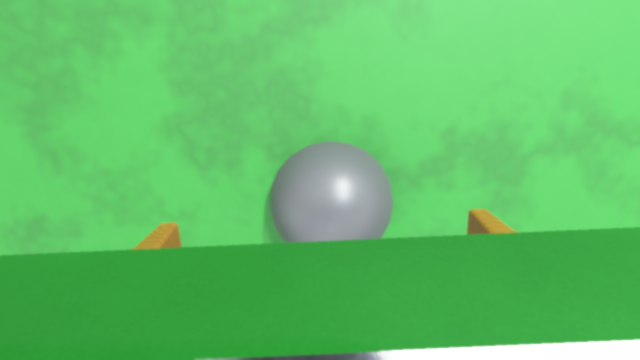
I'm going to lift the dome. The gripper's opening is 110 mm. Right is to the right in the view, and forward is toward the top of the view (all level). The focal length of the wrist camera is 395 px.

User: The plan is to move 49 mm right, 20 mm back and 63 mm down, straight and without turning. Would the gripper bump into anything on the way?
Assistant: Yes.
